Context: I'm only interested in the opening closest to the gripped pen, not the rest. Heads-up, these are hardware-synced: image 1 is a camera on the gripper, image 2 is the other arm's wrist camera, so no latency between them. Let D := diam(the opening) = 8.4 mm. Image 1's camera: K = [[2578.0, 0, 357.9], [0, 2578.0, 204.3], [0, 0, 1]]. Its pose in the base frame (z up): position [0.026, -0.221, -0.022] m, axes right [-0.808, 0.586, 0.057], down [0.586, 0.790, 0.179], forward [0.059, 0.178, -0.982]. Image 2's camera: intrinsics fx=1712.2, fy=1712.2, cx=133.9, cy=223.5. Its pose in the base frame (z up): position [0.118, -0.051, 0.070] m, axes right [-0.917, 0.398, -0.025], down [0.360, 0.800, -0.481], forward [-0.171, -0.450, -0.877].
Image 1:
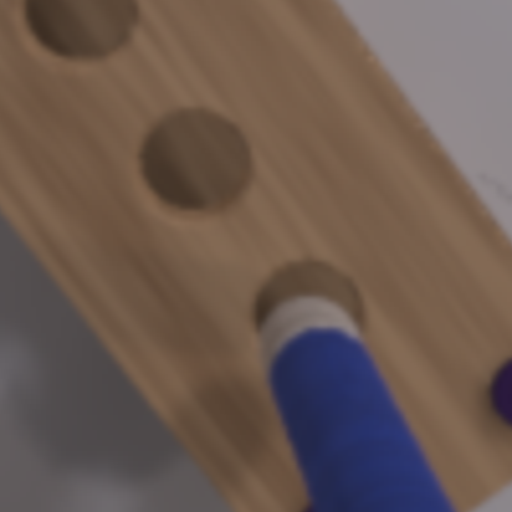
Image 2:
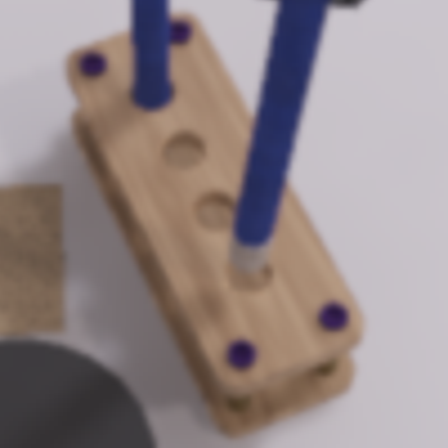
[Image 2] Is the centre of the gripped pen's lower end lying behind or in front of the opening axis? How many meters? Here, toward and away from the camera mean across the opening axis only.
0.0002 m in front
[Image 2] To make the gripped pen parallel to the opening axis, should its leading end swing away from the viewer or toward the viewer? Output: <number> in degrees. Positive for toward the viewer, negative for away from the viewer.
1
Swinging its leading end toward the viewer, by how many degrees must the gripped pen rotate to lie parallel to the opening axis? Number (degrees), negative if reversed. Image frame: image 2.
1
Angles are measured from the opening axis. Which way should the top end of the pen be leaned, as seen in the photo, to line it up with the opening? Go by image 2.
Left
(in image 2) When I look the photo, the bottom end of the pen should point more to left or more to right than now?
right
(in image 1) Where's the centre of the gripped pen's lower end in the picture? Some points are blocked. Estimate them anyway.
[306, 343]
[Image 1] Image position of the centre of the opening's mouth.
[305, 319]
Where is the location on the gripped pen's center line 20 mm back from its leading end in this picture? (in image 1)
[337, 412]
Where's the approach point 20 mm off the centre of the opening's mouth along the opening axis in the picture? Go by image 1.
[316, 382]
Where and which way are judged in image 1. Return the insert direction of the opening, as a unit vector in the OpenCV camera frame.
[-0.06, -0.18, 0.98]
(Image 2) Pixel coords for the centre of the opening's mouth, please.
[247, 273]
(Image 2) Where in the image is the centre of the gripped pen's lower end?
[247, 256]
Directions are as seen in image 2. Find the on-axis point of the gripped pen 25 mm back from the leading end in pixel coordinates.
[261, 191]
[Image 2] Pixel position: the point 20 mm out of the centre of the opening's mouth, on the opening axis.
[251, 222]
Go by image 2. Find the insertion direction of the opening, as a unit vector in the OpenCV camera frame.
[0.02, 0.48, 0.88]
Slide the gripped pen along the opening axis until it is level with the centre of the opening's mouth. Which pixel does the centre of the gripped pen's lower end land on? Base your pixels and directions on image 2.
[246, 274]
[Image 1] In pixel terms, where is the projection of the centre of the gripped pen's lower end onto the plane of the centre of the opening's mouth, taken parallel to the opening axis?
[303, 321]
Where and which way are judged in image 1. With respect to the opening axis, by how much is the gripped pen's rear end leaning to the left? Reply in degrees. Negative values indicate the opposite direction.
-4
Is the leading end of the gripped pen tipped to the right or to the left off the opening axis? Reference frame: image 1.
left
